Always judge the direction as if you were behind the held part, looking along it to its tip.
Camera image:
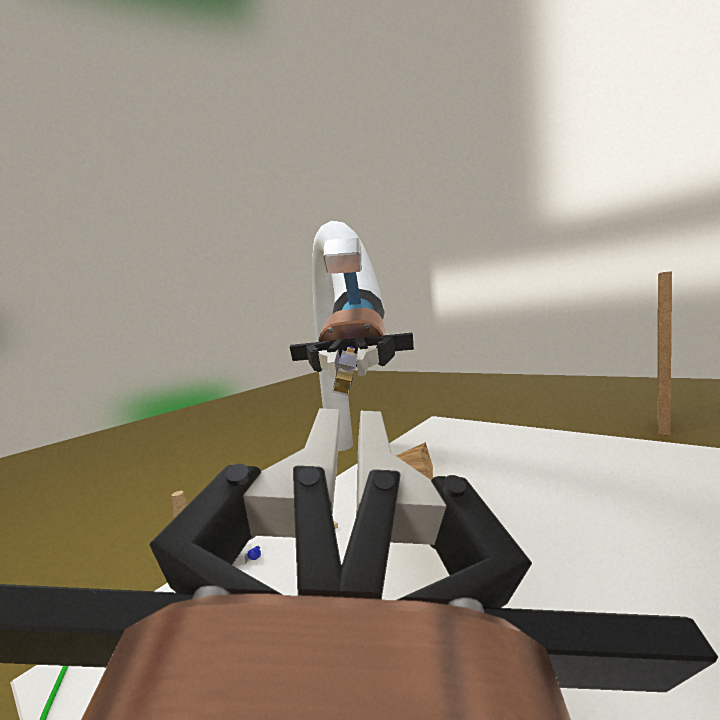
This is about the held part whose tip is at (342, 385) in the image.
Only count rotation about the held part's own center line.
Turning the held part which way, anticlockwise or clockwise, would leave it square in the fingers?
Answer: Clockwise
